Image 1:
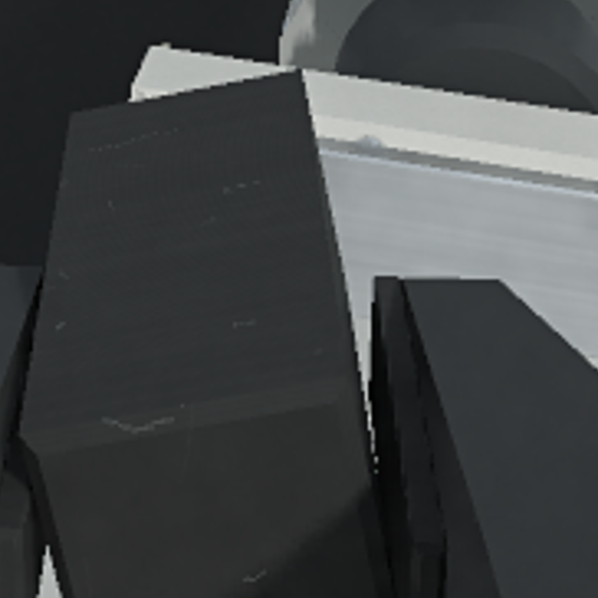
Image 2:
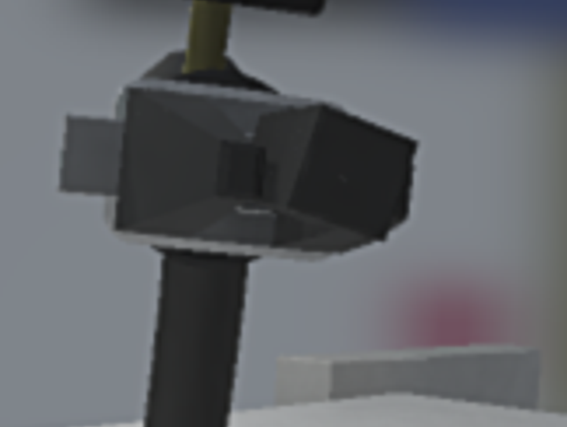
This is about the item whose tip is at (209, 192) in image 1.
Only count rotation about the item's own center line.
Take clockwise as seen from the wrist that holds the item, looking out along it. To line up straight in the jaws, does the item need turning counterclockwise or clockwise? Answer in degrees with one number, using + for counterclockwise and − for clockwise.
-13
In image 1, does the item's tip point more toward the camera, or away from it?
away
